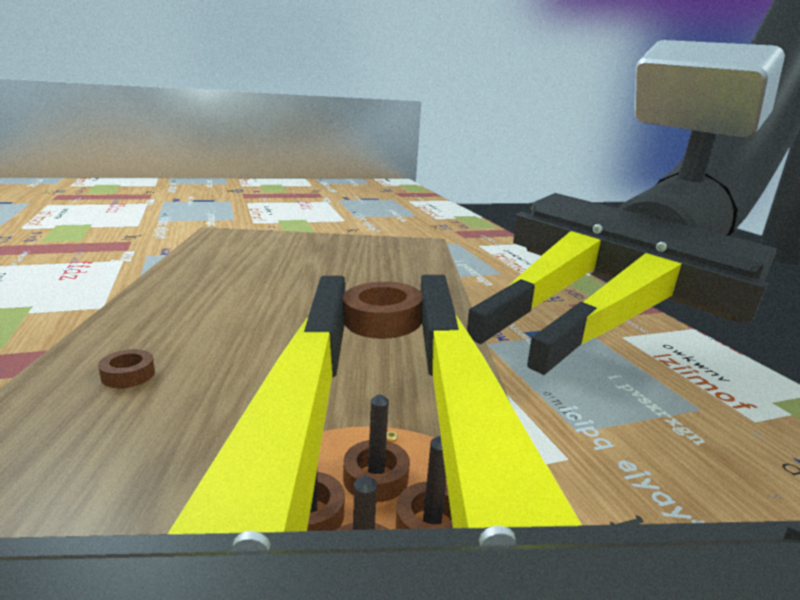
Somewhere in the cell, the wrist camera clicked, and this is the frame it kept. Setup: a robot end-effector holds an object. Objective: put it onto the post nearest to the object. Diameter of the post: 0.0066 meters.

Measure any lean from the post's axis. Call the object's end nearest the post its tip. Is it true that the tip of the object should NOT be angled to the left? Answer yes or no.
no
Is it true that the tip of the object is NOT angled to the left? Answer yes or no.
yes
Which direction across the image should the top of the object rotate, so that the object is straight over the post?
Right
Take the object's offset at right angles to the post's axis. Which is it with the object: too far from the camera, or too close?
Too close to the camera, 7.1 mm.
